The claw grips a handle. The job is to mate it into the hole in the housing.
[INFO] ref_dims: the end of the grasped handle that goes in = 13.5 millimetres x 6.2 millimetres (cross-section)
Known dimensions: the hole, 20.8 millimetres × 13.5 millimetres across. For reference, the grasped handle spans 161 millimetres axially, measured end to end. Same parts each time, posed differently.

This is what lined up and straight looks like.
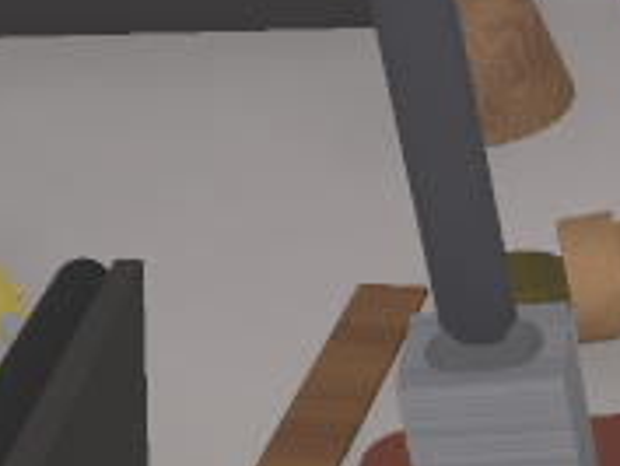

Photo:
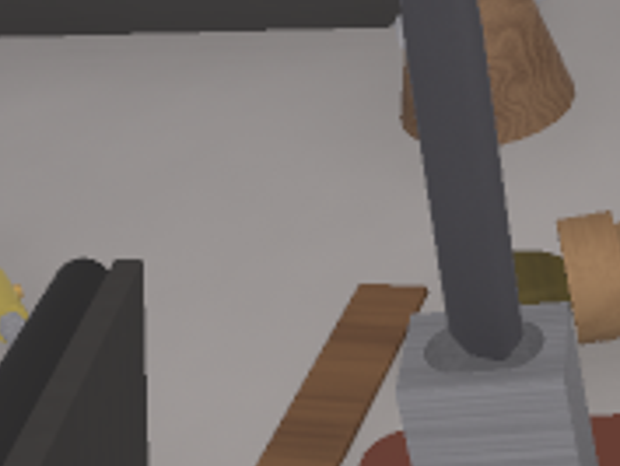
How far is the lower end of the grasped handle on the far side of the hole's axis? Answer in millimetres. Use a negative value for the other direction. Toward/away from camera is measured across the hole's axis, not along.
-2.1

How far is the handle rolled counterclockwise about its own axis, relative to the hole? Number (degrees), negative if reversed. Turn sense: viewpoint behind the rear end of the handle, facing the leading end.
-21

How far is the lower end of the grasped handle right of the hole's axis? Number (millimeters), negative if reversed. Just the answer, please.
0.5

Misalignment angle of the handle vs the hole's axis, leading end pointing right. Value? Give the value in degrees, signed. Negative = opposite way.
-3

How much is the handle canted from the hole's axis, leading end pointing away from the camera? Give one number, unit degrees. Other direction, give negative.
-1

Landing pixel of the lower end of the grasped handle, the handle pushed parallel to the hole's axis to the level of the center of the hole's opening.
[488, 352]

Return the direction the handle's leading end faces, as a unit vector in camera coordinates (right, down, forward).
[0.13, 0.93, 0.35]

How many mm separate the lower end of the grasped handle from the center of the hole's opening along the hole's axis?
0.3 mm

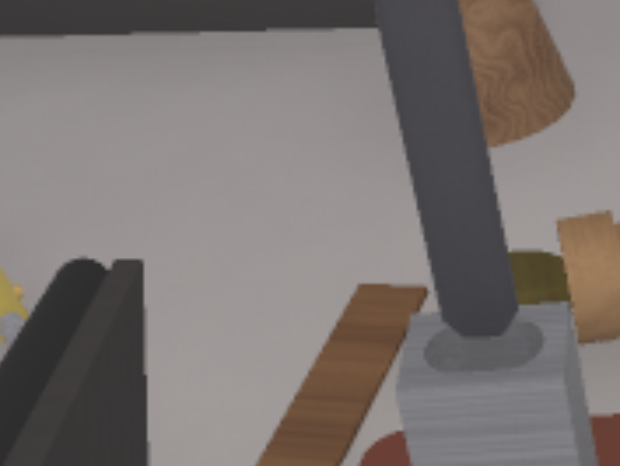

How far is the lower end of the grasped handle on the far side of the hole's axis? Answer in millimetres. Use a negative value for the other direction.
2.4

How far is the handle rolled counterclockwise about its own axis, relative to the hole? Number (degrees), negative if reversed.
0

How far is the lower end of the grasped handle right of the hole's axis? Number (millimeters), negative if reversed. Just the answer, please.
0.5

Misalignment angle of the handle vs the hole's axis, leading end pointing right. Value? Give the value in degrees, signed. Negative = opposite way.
0

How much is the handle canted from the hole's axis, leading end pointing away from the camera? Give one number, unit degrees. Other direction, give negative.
0

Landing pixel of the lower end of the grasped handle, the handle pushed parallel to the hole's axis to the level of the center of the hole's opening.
[485, 336]

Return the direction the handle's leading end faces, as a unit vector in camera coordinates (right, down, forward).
[0.18, 0.92, 0.36]

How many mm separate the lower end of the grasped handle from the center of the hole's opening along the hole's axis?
1.3 mm

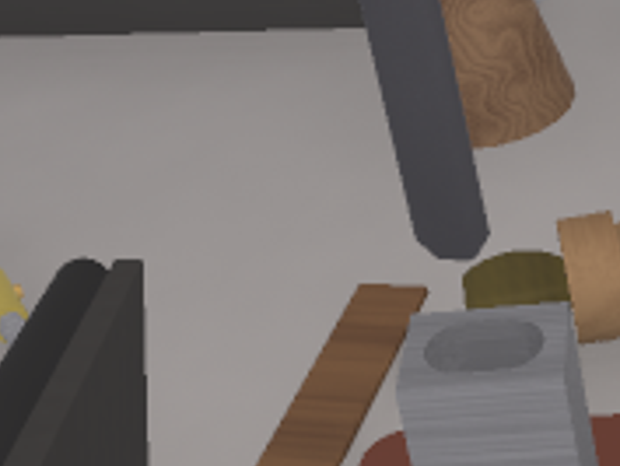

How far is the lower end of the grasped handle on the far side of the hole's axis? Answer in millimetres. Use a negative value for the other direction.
6.2

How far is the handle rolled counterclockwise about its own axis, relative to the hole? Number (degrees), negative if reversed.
-15

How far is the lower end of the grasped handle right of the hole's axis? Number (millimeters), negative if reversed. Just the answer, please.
-1.4

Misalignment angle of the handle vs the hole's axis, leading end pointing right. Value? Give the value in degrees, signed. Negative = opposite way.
1

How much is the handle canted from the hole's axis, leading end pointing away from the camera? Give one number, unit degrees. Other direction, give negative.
0

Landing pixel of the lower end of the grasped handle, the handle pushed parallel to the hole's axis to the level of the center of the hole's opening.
[471, 326]

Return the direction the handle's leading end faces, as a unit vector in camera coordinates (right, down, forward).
[0.19, 0.91, 0.36]

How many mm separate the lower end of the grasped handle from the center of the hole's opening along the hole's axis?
15.0 mm

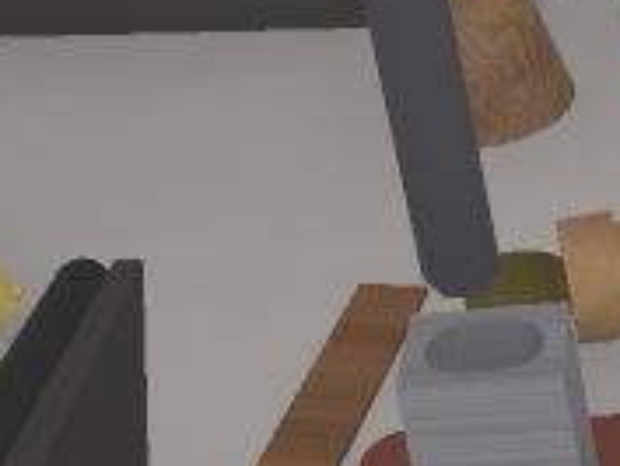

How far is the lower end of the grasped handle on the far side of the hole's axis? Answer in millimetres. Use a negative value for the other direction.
1.3

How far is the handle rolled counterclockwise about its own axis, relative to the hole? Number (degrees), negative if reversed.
0

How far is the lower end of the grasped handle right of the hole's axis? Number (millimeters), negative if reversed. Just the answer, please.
-1.2

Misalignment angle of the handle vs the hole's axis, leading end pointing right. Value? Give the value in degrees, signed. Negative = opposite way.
0

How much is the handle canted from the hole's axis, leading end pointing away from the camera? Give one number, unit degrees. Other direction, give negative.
0

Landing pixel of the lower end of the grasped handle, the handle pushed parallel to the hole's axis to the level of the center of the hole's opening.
[476, 342]

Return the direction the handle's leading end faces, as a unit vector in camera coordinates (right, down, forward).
[0.18, 0.92, 0.35]

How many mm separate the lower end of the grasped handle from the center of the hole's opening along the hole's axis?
10.7 mm

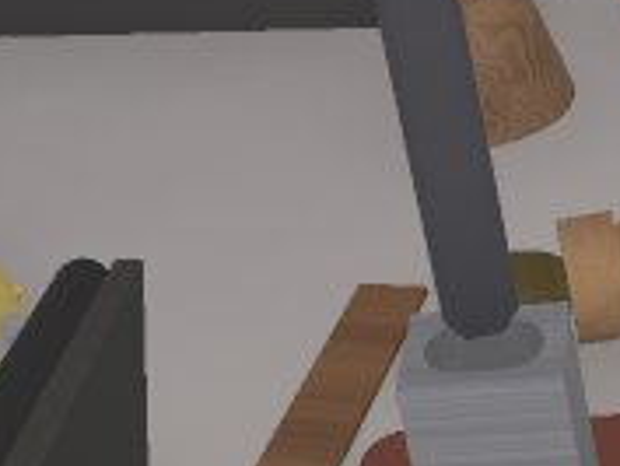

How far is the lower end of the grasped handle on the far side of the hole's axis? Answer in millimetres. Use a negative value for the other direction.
4.1

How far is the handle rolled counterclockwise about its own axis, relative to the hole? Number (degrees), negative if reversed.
12

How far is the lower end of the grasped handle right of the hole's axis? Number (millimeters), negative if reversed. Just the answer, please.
0.7

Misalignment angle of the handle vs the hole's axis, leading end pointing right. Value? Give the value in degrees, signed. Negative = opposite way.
0

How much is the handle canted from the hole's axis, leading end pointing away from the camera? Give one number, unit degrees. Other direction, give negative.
0

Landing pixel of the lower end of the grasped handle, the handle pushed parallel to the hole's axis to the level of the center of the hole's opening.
[484, 330]

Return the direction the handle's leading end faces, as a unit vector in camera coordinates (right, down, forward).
[0.18, 0.92, 0.36]

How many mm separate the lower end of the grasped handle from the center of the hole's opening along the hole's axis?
0.1 mm

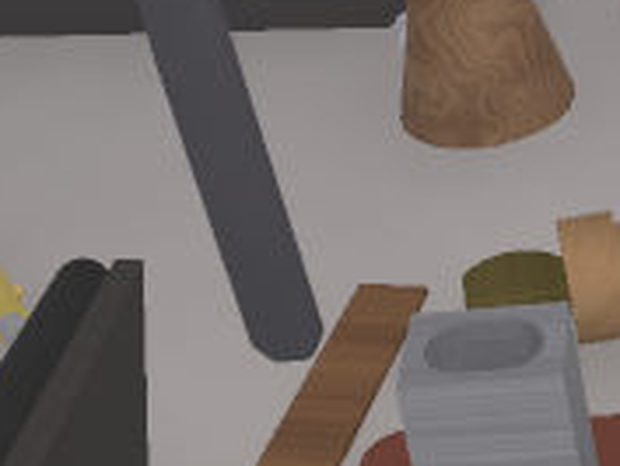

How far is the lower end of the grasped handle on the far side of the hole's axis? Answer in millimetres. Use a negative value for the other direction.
9.2

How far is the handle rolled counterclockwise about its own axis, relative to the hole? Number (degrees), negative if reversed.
-4

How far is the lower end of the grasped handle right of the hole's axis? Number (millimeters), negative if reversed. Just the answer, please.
-32.1

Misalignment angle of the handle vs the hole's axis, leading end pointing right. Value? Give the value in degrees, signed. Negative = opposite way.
3

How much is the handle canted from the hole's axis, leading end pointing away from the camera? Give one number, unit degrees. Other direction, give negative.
-1

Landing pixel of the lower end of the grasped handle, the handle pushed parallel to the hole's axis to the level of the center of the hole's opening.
[295, 361]

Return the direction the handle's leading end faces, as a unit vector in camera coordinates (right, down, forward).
[0.24, 0.91, 0.34]

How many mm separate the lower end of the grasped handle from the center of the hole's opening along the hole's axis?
1.4 mm

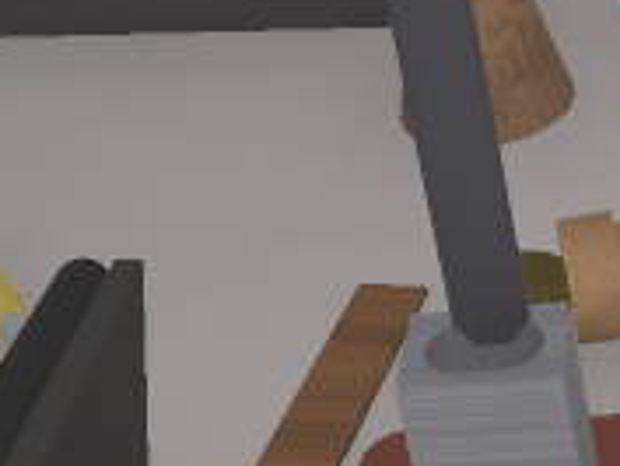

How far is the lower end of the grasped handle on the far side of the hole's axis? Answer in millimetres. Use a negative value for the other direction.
1.3

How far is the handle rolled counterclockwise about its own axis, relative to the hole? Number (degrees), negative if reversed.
0

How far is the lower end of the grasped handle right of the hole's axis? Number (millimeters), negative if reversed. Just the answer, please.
2.1

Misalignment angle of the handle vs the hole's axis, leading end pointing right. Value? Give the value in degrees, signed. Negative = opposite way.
0

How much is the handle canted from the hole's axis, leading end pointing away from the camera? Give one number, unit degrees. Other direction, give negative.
0

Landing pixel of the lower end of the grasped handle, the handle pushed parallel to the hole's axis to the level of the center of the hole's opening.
[495, 338]

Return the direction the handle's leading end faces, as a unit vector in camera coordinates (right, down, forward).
[0.17, 0.92, 0.36]

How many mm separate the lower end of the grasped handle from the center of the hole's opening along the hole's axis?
0.2 mm
